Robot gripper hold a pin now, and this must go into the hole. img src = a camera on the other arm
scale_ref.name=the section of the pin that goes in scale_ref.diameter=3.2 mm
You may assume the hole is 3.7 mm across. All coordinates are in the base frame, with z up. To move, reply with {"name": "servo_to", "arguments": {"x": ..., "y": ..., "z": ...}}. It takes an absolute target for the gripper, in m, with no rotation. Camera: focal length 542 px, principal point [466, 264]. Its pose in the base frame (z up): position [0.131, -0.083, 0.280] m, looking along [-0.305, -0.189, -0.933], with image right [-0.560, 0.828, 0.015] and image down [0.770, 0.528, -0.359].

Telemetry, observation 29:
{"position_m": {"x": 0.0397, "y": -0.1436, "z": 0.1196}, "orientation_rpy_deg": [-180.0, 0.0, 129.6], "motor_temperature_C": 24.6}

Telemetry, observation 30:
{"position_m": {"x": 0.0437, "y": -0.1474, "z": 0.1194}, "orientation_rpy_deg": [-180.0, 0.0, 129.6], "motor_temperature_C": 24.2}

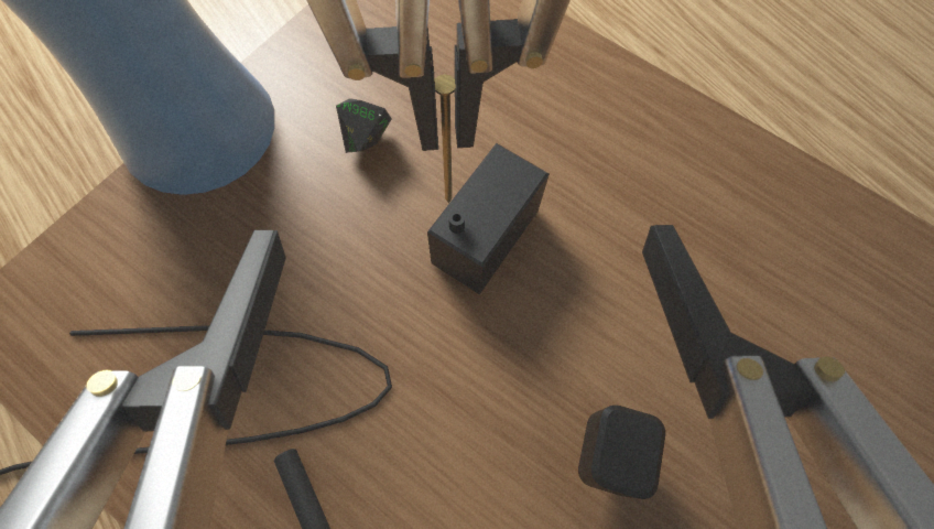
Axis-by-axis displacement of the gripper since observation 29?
{"x": 0.0040, "y": -0.0038, "z": -0.0002}
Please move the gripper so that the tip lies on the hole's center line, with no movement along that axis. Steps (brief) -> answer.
Now at {"x": 0.0437, "y": -0.1474, "z": 0.1194}
Move by {"x": -0.0007, "y": 0.0038, "z": 0.0000}
x: 0.0437 - 0.0007 = 0.0430
y: -0.1474 + 0.0038 = -0.1436
z: 0.1194 + 0.0000 = 0.1194
Answer: {"name": "servo_to", "arguments": {"x": 0.0430, "y": -0.1436, "z": 0.1194}}
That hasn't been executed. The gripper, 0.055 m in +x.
{"name": "servo_to", "arguments": {"x": 0.0987, "y": -0.1474, "z": 0.1194}}
